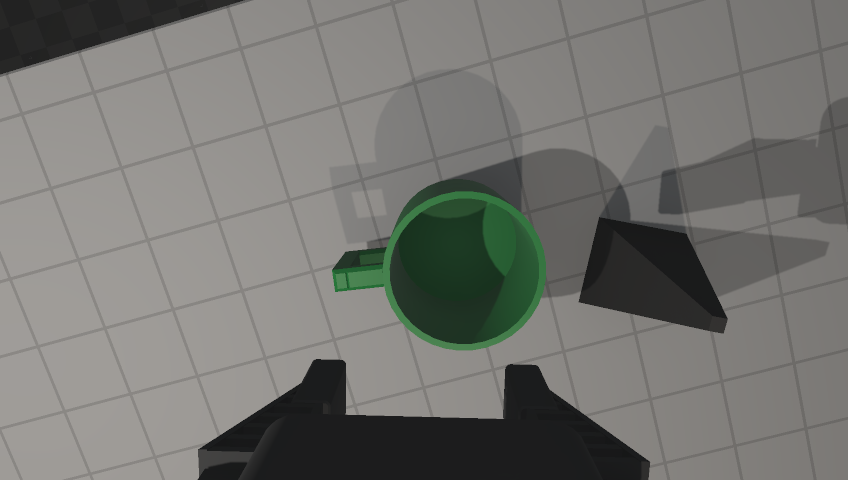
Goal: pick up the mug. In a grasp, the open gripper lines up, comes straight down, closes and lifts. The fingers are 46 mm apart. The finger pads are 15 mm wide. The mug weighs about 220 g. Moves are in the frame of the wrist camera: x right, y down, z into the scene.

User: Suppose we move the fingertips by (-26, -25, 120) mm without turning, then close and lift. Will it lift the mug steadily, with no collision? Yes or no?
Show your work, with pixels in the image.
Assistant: Open fingertips: (326, 277) and (419, 279)
Their height above the table: 87 mm
Way in: clear.
Between the pads: nothing. They close 3 mm short of it.
Answer: No

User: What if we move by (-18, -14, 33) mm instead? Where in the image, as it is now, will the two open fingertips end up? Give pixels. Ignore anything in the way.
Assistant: (307, 322) and (439, 325)

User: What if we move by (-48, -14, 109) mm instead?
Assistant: (275, 301) and (371, 303)
